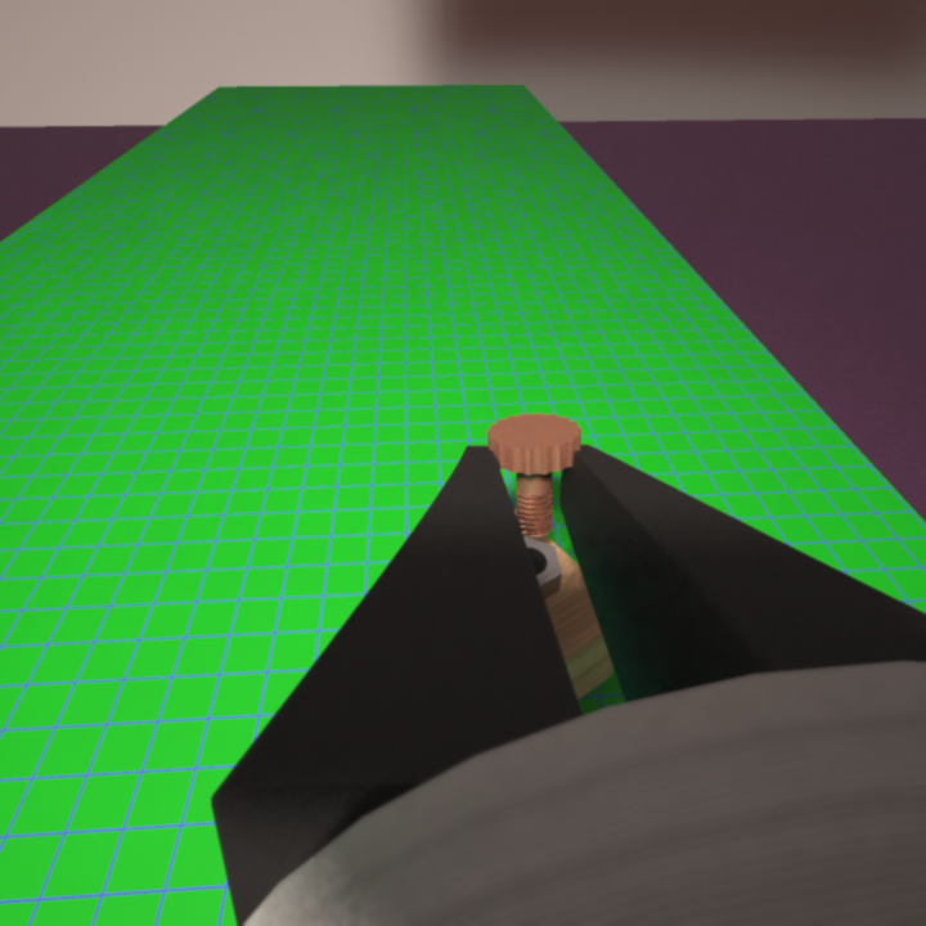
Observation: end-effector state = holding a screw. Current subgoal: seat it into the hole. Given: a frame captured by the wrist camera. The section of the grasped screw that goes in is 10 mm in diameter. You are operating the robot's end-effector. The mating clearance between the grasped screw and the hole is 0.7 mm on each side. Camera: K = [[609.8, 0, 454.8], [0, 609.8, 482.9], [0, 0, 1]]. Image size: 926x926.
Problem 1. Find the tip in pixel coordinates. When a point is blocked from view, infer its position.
x=534, y=528
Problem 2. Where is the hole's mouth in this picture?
x=527, y=561
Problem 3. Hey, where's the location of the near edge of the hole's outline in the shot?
x=525, y=576
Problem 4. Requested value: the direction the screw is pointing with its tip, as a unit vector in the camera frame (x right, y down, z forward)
[0.07, 0.89, 0.46]
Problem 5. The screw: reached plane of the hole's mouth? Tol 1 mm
no
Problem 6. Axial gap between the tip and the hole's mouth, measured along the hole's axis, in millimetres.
13.3 mm
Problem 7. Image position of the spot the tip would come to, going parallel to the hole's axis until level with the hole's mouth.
x=530, y=561
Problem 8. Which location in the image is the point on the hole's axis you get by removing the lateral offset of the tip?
x=531, y=529
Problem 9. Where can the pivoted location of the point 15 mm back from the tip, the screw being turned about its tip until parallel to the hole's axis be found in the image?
x=539, y=488
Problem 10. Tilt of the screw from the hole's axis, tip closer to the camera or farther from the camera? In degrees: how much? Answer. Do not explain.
13° closer
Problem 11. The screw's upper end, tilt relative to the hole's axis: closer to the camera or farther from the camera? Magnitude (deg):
13° farther
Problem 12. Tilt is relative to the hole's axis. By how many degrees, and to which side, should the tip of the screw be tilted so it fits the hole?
6° to the left
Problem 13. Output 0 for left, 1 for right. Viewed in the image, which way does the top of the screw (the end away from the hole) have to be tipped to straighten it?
1
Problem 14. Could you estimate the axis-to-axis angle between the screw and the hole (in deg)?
14
